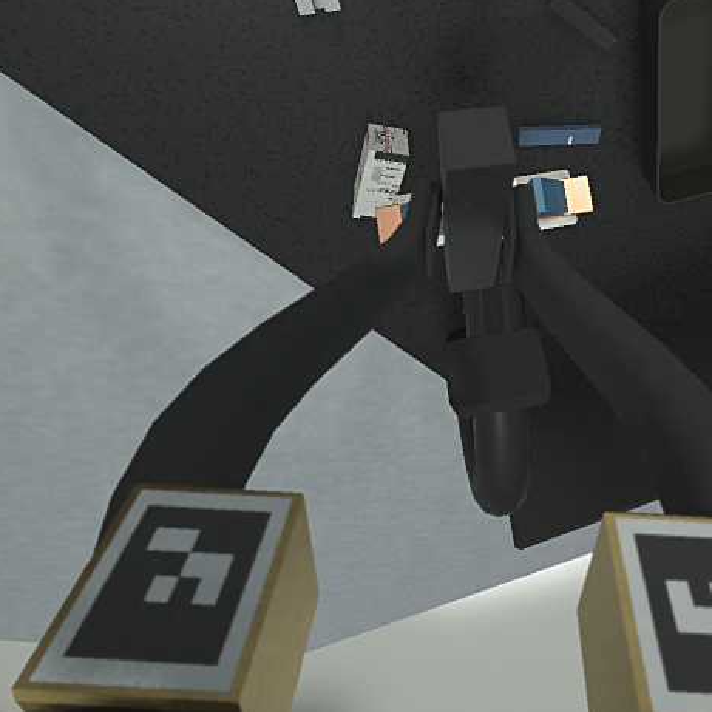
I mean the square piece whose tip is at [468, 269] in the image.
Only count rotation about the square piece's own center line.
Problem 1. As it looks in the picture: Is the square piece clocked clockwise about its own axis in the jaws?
No
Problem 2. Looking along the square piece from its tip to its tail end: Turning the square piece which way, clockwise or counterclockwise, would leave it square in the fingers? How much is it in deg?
Counterclockwise, 12°
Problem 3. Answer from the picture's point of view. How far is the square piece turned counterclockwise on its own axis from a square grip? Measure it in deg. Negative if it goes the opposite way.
12
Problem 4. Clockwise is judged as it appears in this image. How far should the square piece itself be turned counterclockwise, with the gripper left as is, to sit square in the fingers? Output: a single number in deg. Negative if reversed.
-12
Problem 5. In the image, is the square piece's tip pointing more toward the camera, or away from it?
Away
